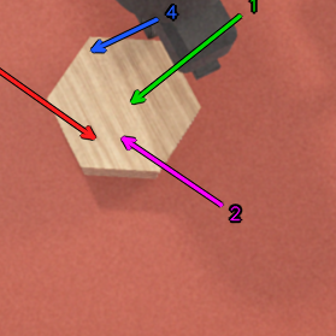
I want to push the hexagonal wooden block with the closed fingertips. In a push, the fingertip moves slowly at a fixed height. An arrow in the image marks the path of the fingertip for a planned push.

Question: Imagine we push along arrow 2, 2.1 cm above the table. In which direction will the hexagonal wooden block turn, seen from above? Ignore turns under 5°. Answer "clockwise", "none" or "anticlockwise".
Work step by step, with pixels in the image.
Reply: The push goes from (221, 204) to (123, 138).
In the image, it goes mostly left.
The center of mass is at (123, 110).
The push's line passes below the center of mass.
Pushing left, below the center of mass, turns it clockwise.
Answer: clockwise
